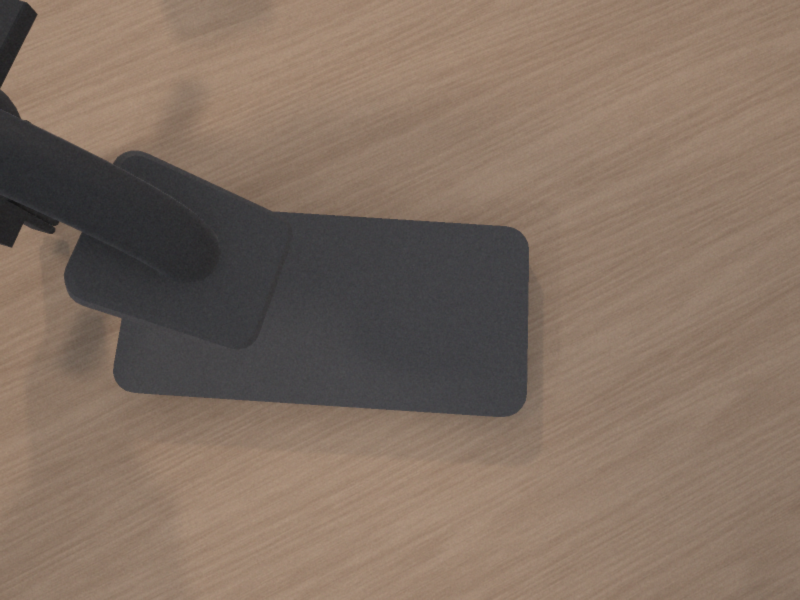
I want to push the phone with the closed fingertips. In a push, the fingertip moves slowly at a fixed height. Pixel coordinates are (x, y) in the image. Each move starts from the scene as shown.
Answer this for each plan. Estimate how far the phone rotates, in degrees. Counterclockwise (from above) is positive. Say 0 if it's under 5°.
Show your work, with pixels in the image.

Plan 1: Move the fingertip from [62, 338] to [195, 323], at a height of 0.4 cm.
Center of mass: [328, 308]
The line of the push goes through the center of mass.
That leaves almost no lever to turn it.
Answer: 0

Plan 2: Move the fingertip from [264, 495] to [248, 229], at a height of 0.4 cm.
Center of mass: [328, 308]
Looking along the push, its line passes 2.7 cm left of the center of mass.
Pushing on the left turns it clockwise.
Answer: -44
